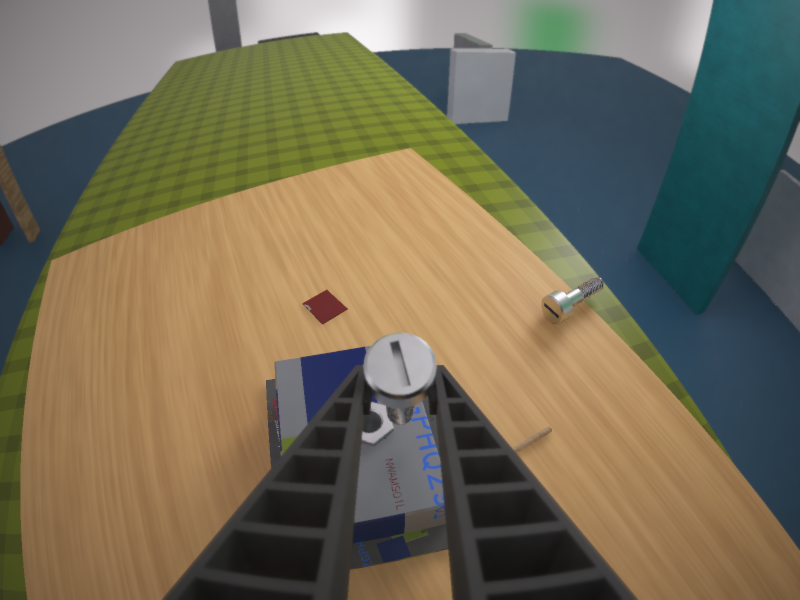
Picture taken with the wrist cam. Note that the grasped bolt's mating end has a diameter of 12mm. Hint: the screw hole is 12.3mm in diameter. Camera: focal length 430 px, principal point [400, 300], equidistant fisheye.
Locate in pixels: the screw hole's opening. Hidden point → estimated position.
[368, 420]
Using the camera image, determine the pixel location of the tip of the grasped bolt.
[400, 412]
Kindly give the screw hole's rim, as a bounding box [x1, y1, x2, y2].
[356, 410, 381, 431]
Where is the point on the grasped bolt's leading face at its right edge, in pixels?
[413, 411]
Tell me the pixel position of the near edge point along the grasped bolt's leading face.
[401, 425]
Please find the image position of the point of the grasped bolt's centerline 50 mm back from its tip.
[400, 371]
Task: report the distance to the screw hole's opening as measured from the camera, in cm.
21.2 cm
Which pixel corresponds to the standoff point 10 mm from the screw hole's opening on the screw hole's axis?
[367, 410]
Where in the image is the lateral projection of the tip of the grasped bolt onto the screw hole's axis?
[365, 396]
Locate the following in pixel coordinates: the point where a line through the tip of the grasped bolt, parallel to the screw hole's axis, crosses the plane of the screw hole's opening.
[400, 435]
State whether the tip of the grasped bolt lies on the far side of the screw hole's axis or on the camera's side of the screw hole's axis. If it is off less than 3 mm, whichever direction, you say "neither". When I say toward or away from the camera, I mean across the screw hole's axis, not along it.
camera's side
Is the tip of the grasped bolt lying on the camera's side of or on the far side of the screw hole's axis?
camera's side
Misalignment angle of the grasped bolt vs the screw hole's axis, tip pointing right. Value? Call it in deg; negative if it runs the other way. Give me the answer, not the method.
1
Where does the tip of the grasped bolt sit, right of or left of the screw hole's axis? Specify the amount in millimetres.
right, 14.5 mm
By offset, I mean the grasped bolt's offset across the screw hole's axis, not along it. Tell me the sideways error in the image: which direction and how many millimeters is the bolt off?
Right, 14.5 mm
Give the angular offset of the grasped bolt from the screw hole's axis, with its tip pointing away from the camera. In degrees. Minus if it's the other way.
14
